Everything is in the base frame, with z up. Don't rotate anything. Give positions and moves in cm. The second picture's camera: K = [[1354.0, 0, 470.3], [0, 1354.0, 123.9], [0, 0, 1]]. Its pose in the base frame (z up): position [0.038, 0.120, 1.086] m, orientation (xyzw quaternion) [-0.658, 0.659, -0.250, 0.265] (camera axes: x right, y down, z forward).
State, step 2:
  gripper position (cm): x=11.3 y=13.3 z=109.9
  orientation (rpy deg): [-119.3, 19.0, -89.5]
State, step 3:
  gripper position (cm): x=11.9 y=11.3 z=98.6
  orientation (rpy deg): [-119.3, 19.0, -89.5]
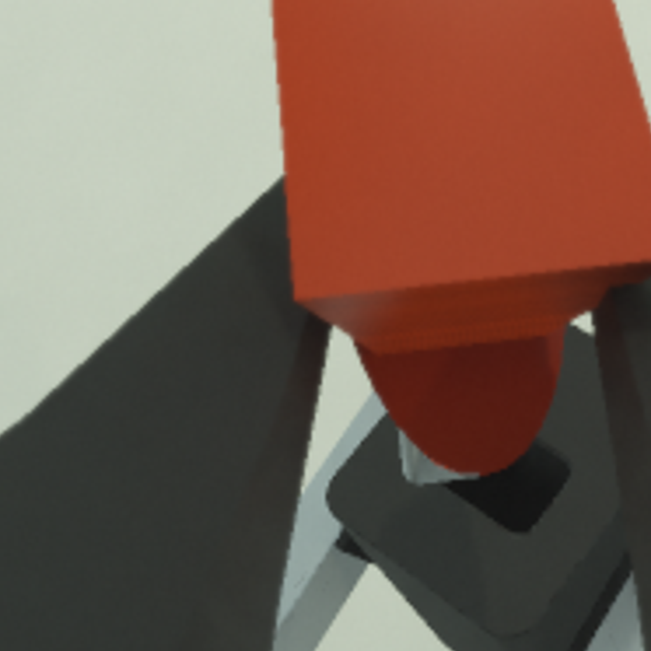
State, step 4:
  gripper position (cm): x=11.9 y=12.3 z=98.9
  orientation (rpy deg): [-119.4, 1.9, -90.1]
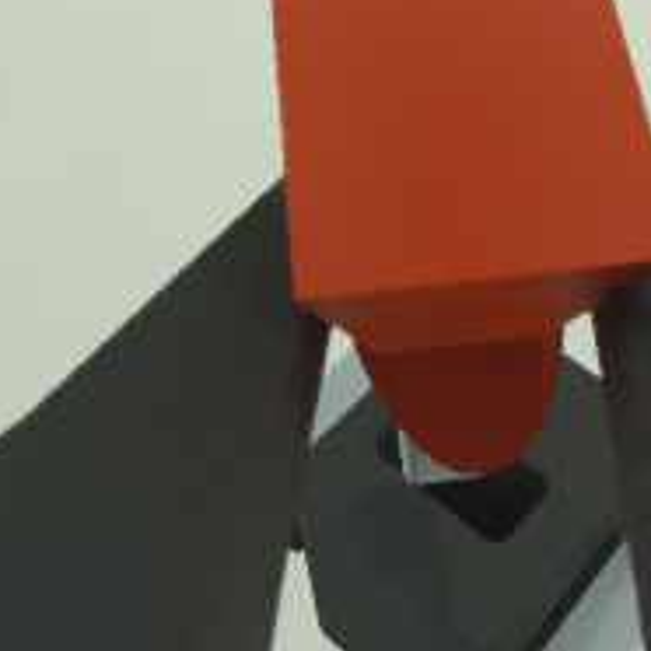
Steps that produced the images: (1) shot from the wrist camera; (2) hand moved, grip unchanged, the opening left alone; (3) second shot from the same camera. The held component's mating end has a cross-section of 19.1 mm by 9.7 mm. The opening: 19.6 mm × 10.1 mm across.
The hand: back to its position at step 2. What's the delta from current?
x=-0.6 y=1.0 z=11.0
